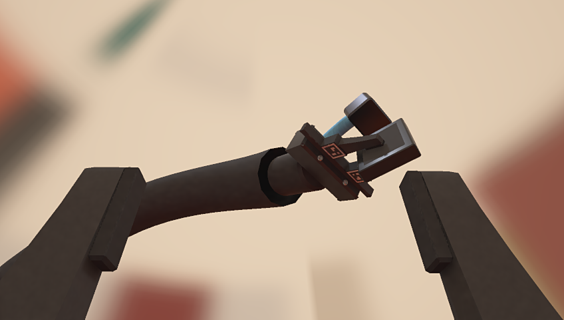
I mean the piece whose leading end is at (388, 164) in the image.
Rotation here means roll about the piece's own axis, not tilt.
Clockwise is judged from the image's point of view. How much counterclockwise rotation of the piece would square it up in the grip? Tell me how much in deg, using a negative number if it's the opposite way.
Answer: 7
